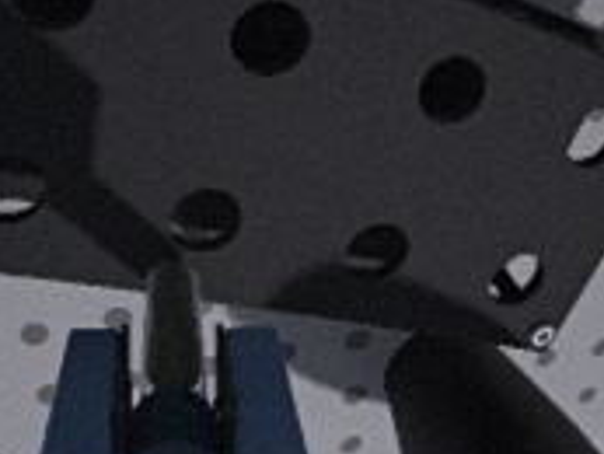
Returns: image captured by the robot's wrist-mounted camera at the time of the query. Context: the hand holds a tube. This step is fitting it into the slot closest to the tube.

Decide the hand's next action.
Swing the tube's back end 5 deg right and 16 deg to the far side, pivoting on its tip. Move the tube 8.4 mm right and 7.3 mm to the near side. Then slide it straight in.
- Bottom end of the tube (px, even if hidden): (172, 282)
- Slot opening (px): (205, 220)
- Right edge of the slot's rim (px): (241, 209)
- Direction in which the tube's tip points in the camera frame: [-0.03, -0.47, 0.88]
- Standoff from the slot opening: 3.8 mm
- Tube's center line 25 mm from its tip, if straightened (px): (199, 379)
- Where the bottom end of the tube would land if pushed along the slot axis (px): (169, 269)
